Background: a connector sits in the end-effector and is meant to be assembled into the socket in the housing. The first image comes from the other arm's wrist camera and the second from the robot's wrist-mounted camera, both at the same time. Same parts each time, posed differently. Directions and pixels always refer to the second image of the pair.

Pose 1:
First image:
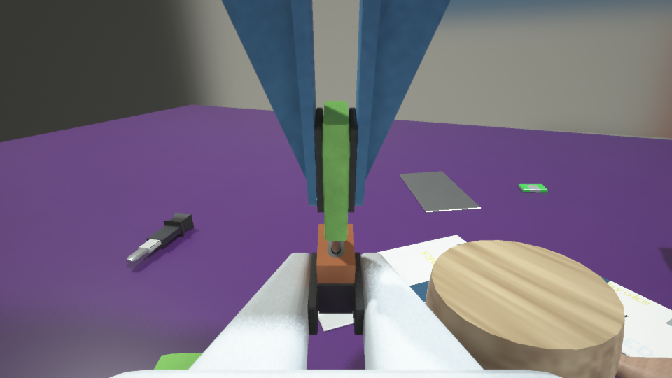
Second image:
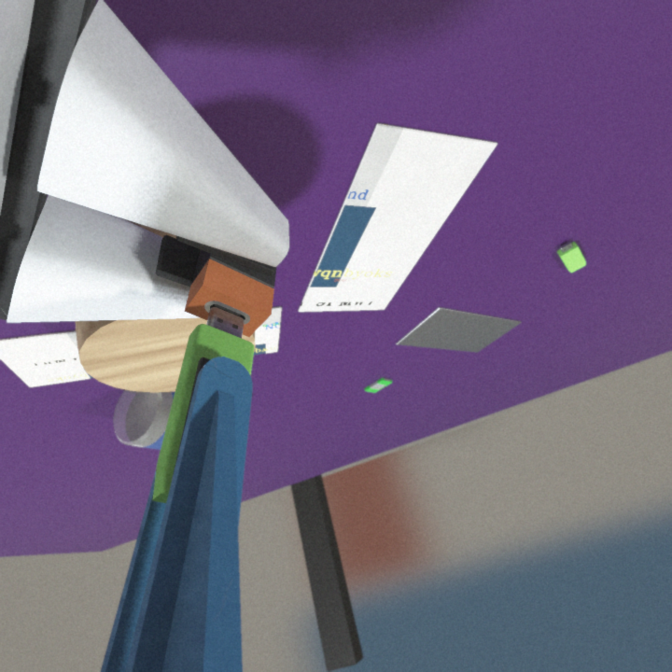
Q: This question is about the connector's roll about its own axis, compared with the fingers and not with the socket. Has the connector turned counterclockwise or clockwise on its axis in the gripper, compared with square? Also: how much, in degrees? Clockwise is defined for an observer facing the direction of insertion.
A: 0 deg
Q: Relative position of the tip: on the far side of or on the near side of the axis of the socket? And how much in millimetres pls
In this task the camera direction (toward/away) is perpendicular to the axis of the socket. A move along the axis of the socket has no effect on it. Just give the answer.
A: 0 mm
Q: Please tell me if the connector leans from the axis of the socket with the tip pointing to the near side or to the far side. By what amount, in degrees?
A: 0 deg
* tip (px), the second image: [227, 314]
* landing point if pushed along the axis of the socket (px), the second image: [227, 313]

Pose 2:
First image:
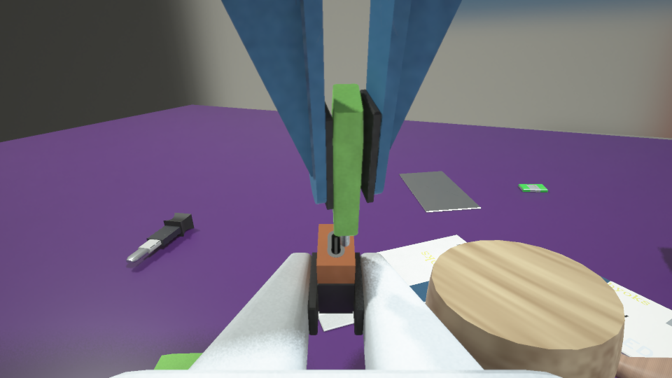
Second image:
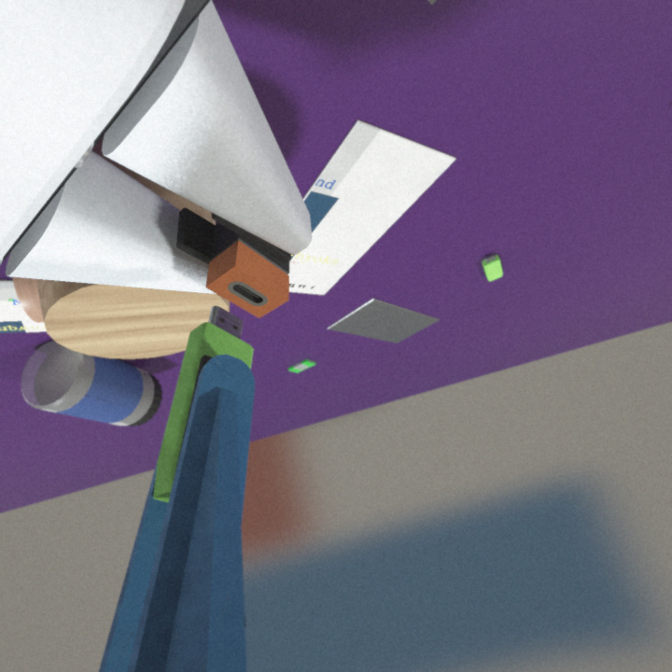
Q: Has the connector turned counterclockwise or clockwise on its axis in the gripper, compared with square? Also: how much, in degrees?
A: clockwise, 12 deg
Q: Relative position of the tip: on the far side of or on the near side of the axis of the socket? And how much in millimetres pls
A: 0 mm
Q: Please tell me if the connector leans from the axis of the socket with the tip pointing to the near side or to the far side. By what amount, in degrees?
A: far side, 2 deg
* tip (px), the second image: [227, 314]
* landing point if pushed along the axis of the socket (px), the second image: [230, 291]

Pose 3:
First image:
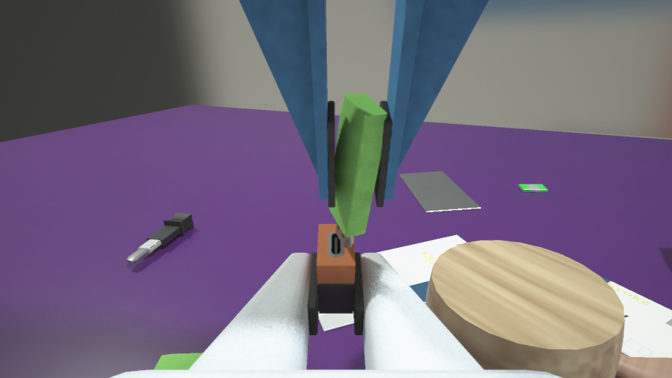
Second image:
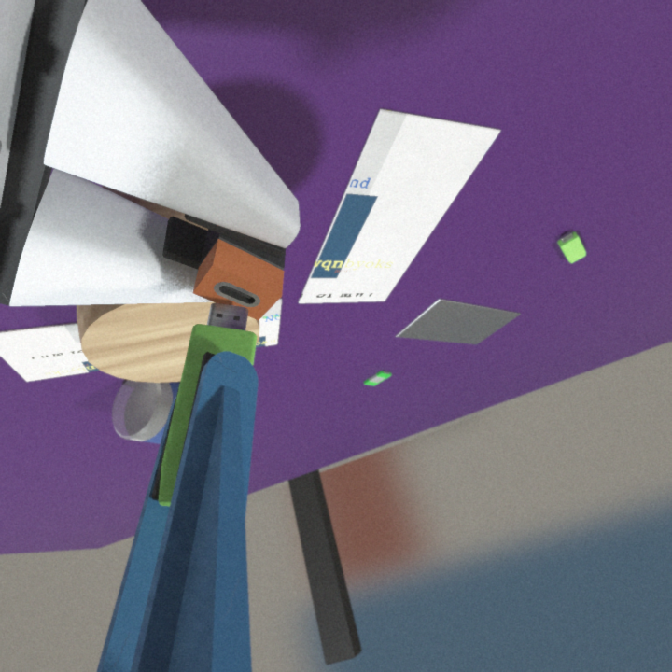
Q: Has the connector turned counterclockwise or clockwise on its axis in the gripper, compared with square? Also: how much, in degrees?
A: counterclockwise, 22 deg
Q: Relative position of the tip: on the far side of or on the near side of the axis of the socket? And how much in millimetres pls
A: far side, 2 mm
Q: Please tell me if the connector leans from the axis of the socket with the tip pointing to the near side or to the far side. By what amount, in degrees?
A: near side, 6 deg
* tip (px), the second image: [230, 307]
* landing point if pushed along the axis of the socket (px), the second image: [231, 299]

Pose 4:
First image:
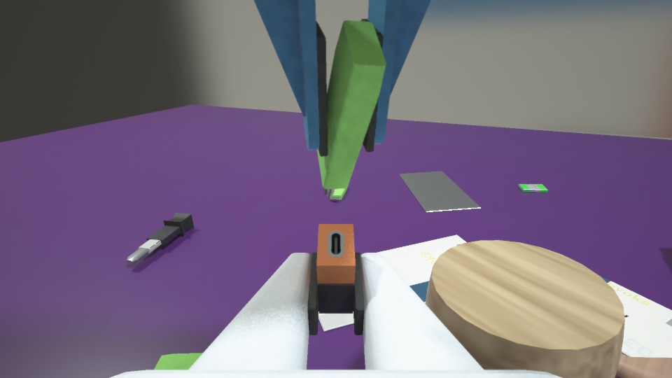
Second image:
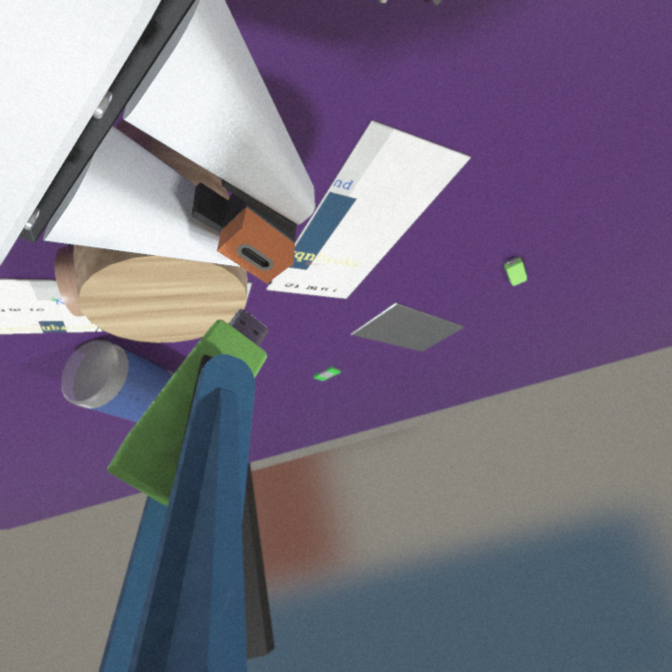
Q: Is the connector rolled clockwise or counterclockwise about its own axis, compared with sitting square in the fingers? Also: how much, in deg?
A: clockwise, 1 deg
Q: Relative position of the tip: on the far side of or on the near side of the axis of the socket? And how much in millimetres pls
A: near side, 2 mm
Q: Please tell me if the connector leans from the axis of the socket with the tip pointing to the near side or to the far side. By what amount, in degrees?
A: far side, 1 deg
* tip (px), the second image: [253, 320]
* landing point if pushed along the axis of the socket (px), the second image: [263, 254]
